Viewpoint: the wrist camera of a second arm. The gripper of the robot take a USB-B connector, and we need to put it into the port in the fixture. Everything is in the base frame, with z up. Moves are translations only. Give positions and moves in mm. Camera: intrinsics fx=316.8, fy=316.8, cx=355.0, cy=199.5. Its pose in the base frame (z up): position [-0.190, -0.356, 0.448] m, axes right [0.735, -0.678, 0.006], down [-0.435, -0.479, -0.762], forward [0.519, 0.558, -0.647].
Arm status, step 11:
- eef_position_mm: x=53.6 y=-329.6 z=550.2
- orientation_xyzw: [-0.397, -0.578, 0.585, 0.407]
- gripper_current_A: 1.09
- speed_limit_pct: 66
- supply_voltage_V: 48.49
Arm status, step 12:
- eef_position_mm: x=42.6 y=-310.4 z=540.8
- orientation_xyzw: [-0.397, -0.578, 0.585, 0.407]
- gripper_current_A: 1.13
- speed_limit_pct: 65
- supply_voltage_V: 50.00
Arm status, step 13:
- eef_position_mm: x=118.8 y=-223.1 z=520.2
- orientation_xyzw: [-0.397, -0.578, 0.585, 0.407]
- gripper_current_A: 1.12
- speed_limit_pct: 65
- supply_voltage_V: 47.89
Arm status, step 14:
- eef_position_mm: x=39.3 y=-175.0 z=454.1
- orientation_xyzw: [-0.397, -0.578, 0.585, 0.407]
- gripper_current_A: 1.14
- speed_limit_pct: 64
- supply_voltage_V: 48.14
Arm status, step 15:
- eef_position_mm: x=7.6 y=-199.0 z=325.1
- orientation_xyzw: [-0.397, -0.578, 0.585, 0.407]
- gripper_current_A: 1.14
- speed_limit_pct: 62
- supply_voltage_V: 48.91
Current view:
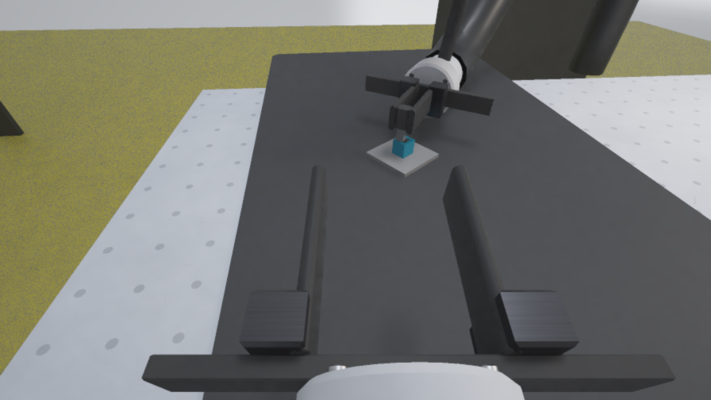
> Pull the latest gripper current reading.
1.14 A
